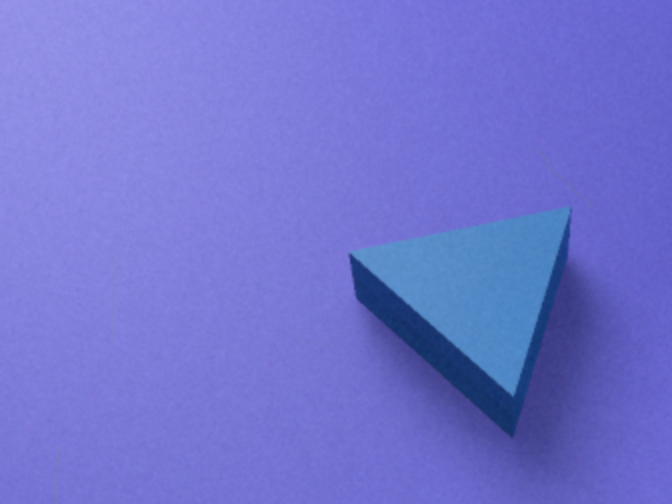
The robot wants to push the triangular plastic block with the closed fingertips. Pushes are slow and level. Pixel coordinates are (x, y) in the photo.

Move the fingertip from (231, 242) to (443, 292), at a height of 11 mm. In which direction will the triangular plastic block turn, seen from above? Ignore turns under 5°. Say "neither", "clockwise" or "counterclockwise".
neither

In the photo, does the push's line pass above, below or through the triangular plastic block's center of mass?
Through it

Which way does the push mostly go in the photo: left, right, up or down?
right
